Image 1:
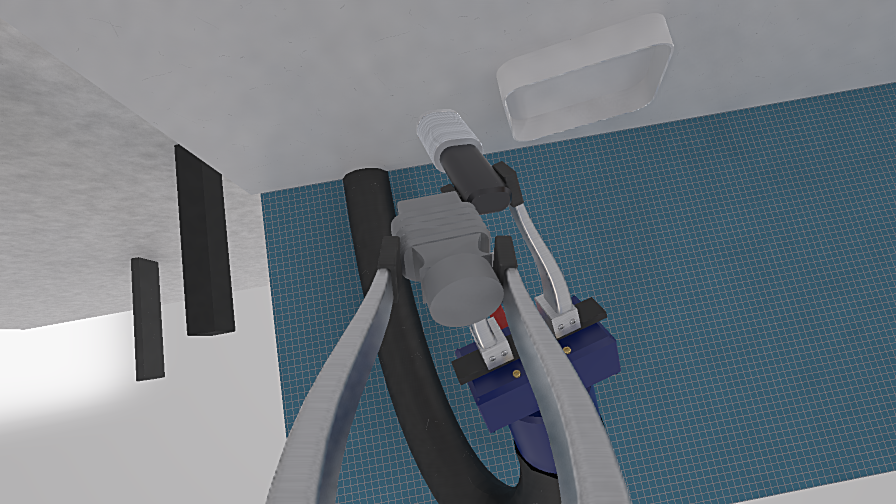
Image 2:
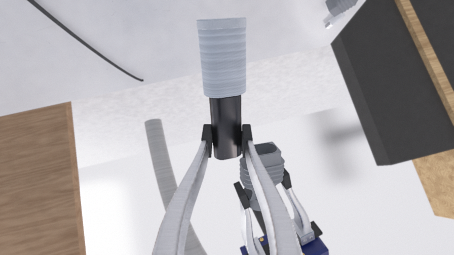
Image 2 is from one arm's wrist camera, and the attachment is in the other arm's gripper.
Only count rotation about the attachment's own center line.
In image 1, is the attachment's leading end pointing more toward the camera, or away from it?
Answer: away
